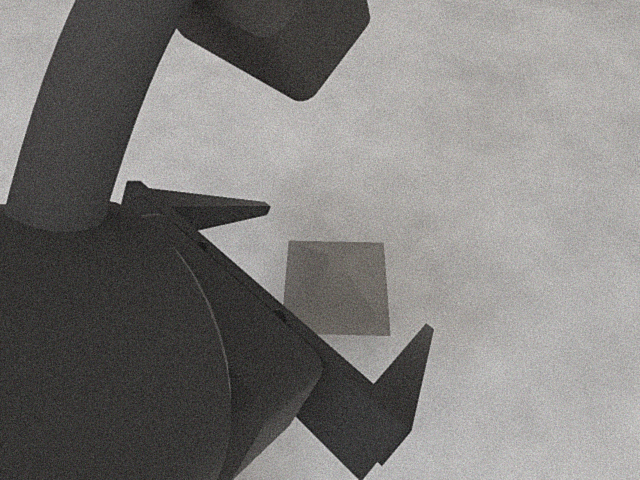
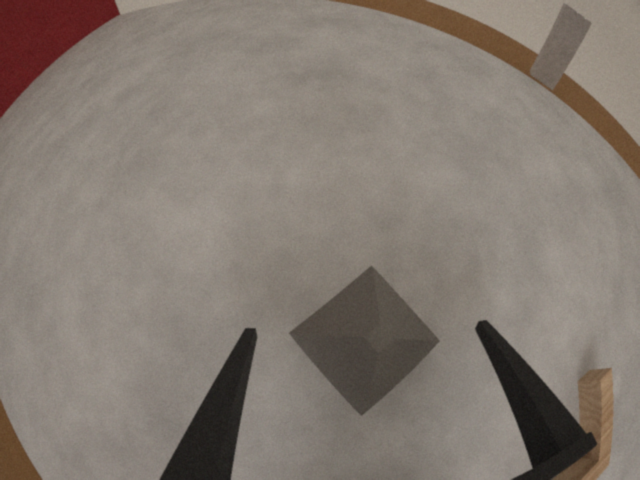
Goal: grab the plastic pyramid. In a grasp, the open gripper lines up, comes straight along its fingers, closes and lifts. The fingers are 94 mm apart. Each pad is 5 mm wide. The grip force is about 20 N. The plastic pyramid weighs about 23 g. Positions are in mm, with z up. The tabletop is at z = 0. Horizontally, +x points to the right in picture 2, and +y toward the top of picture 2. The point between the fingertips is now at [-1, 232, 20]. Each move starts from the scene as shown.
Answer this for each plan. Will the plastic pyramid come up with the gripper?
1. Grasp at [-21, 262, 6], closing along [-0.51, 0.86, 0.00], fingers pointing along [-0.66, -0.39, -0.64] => No
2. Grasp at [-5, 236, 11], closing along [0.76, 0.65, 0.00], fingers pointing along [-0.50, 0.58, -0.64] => No
